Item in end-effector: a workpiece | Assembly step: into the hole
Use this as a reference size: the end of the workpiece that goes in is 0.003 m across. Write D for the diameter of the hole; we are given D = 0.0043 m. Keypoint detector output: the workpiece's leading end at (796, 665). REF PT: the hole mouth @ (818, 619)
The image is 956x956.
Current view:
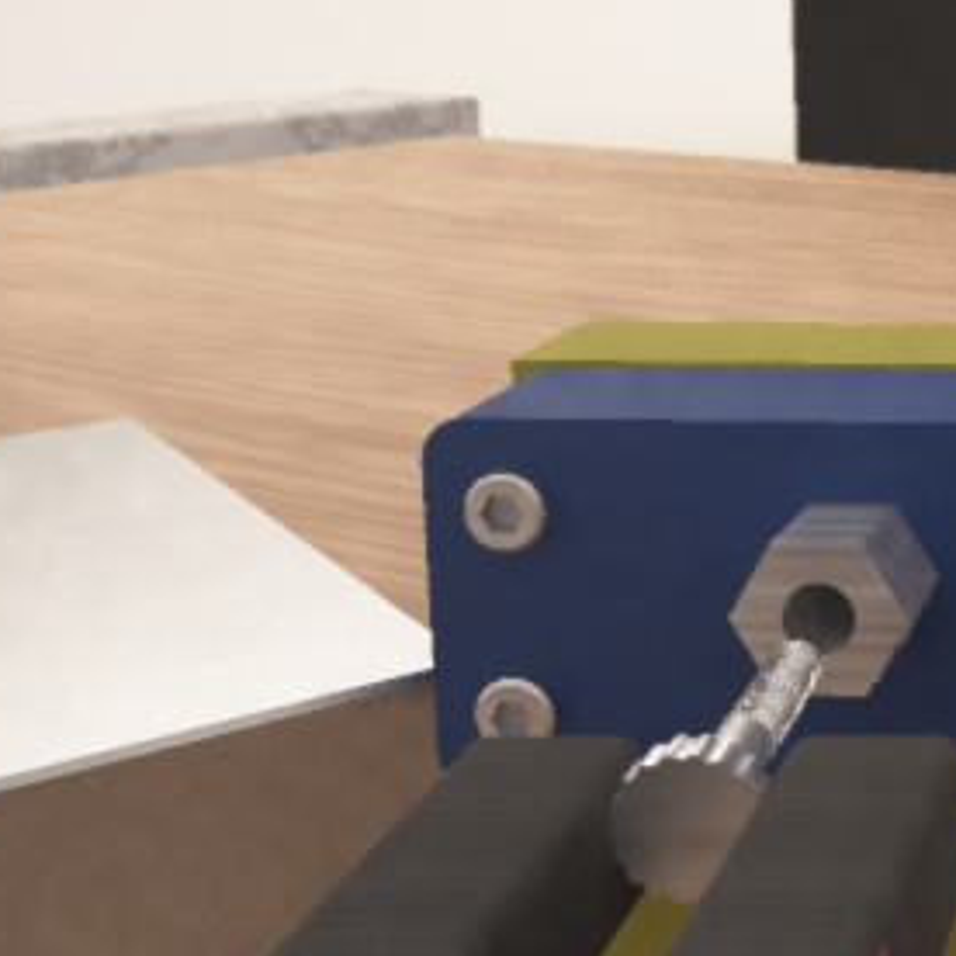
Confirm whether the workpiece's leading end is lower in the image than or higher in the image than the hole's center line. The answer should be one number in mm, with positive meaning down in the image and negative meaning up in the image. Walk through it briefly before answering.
Leading end at (796, 665), hole at (818, 619)
Gap along the axis ≈ 6.7 mm
Pushed straight in, it lands at (833, 620)
Its miss has a component of 1.4 px down in the image
Scale that way ≈ 17.01 px/mm
Offset = 1.4 / 17.01 = 0.1 mm
=> 0.1

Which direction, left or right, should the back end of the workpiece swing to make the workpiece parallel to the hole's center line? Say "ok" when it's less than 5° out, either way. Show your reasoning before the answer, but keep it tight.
Leading end at (796, 665)
10 mm back along its center line: (739, 750)
If it were straight, that would be at (731, 743)
The difference has a component of 7.8 px right
At about 20.31 px/mm, that's 7.8 / 20.31 = 0.4 mm
Its back end leans asin(0.4 / 10) = 2° that way, so its leading end points left
=> ok

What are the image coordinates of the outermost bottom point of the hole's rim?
(819, 655)

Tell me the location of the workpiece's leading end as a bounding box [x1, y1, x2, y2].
[768, 639, 824, 691]

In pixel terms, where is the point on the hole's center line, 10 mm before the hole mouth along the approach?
(760, 687)
